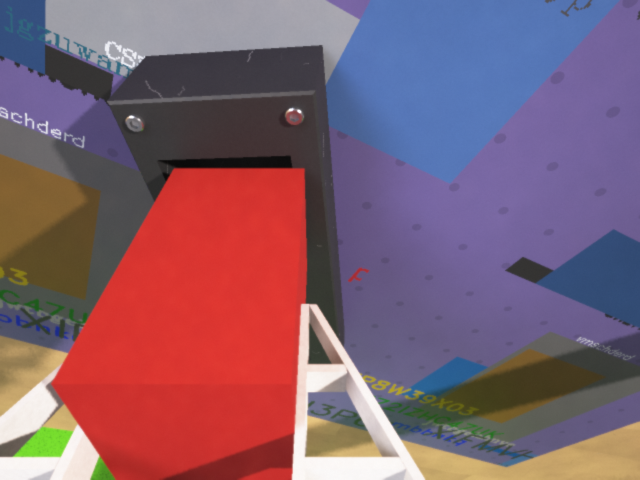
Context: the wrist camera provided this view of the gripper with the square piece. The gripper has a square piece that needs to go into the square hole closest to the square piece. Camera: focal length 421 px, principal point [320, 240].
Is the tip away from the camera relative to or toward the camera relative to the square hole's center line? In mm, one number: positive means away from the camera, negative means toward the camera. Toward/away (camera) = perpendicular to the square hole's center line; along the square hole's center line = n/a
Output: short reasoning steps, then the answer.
Tip at [246, 221], square hole at [237, 209]
Gap along the axis ≈ 3.5 mm
Pushed straight in, it lands at [248, 213]
Its miss has a component of 0.3 px away from the camera
Scale that way ≈ 2.45 px/mm
Offset = 0.3 / 2.45 = 0.1 mm
Final answer: 0.1
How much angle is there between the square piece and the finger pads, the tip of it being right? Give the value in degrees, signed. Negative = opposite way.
0
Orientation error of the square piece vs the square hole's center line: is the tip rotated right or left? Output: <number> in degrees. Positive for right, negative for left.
-1
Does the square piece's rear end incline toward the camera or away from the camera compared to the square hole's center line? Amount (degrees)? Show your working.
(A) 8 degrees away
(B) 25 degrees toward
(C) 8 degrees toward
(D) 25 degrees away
Tip at [246, 221]
50 mm back along its center line: [210, 369]
If it were straight, that would be at [201, 386]
The difference has a component of 16.2 px toward the camera
At about 2.21 px/mm, that's 16.2 / 2.21 = 7.3 mm
Its rear end leans asin(7.3 / 50) = 8° that way, so its tip points away from the camera
Final answer: C
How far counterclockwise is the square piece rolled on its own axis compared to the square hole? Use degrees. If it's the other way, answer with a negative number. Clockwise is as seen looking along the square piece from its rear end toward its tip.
-5
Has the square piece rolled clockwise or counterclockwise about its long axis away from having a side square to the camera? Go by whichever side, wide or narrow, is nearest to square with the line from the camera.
counterclockwise
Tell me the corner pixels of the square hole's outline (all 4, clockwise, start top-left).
[156, 160], [290, 155], [305, 251], [196, 252]
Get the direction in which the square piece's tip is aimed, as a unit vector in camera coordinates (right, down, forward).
[0.00, -0.61, 0.79]
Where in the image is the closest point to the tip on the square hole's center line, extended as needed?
[235, 218]
